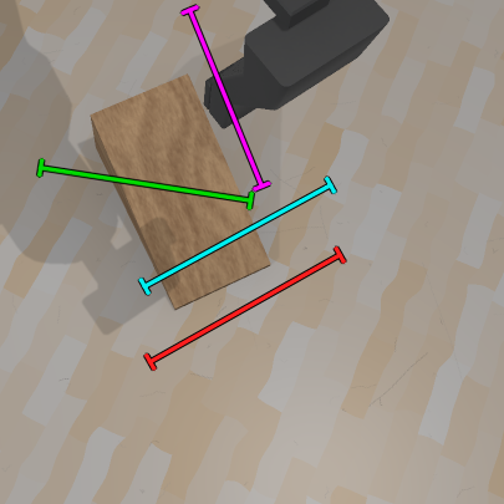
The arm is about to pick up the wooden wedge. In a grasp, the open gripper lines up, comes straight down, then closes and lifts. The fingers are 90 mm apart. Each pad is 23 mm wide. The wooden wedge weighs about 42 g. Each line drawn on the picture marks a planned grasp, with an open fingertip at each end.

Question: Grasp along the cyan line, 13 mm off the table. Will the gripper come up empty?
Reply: Yes.
